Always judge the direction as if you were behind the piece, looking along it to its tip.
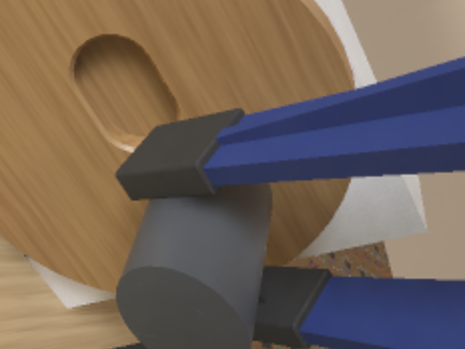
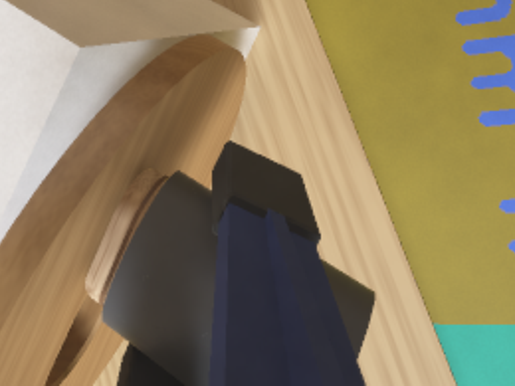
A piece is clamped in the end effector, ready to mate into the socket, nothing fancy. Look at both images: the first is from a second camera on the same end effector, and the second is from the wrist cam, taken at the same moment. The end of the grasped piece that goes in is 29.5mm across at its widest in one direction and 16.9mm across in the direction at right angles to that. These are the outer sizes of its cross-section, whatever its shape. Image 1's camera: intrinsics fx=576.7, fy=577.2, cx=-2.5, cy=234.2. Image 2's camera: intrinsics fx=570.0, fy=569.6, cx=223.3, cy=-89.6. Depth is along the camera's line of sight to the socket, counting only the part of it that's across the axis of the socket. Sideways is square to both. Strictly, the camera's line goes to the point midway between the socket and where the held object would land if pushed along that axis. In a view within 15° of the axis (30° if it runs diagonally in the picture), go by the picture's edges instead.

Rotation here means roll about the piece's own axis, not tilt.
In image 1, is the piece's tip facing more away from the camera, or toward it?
away
